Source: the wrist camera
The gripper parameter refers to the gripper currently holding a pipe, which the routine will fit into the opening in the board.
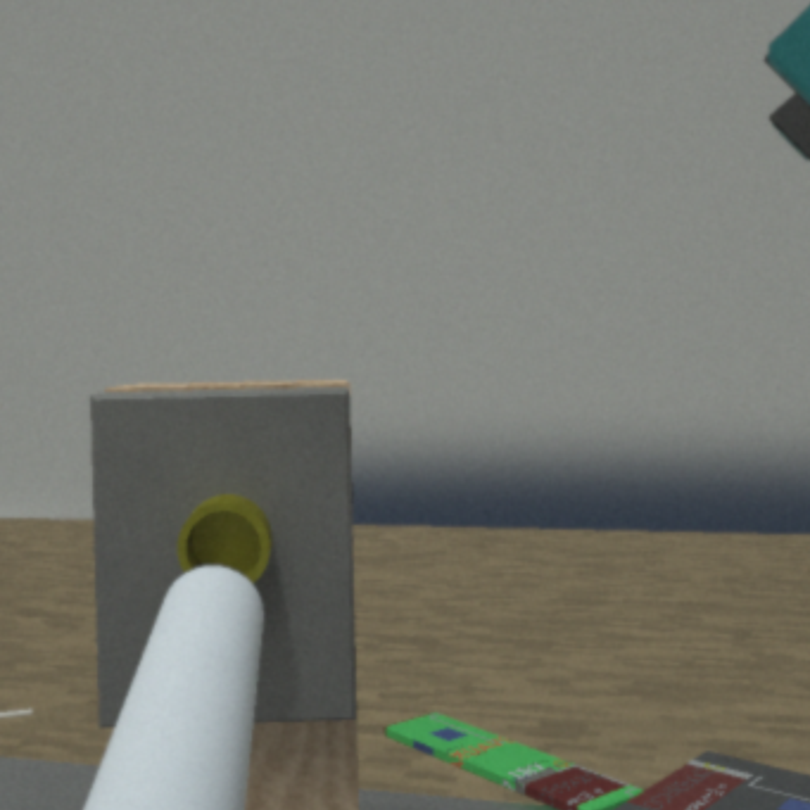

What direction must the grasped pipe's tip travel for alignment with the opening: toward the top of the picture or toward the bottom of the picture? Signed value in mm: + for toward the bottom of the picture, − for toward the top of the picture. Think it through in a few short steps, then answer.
Tip at (212, 615), opening at (223, 548)
Gap along the axis ≈ 63.2 mm
Pushed straight in, it lands at (241, 538)
Its miss has a component of 9.4 px toward the top of the picture
Scale that way ≈ 5.13 px/mm
Offset = 9.4 / 5.13 = 1.8 mm
=> 1.8
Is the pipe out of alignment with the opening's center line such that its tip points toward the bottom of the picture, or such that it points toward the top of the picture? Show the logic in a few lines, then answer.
Tip at (212, 615)
50 mm back along its center line: (169, 797)
If it were straight, that would be at (163, 744)
The difference has a component of 53.7 px toward the bottom of the picture
At about 10.87 px/mm, that's 53.7 / 10.87 = 4.9 mm
Its back end leans asin(4.9 / 50) = 6° that way, so its tip points toward the top of the picture
=> up
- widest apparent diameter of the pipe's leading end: 101 px
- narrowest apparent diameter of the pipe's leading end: 97 px
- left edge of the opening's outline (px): (185, 548)
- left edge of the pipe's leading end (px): (162, 615)
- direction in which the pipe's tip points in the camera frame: [-0.04, -0.12, 0.99]
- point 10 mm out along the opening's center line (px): (219, 557)
